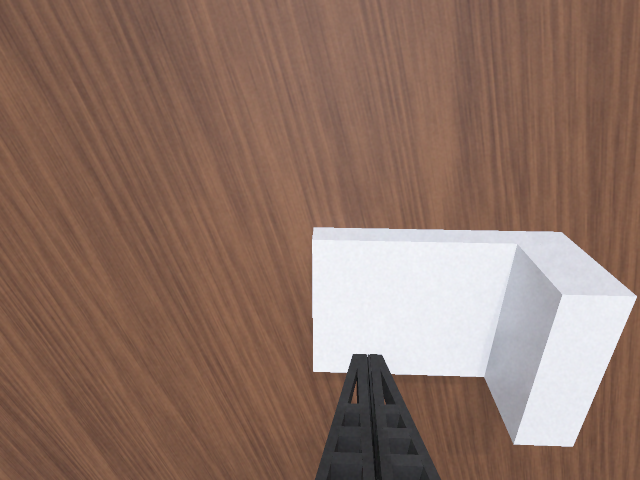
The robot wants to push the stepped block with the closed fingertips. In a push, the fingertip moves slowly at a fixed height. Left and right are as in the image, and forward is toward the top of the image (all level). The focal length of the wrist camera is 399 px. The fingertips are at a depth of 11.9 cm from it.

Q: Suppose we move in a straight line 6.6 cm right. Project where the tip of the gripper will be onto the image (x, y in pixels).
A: (591, 366)

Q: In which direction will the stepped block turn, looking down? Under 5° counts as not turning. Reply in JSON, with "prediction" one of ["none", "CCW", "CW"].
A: {"prediction": "none"}

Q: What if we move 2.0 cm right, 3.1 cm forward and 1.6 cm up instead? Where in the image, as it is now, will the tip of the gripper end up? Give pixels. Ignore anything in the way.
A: (469, 309)

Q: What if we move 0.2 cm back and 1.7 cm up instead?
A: (370, 412)

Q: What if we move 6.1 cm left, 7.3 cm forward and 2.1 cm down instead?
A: (148, 89)

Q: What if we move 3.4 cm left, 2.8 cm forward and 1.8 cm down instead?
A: (258, 244)

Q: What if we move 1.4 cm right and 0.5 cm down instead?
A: (412, 349)
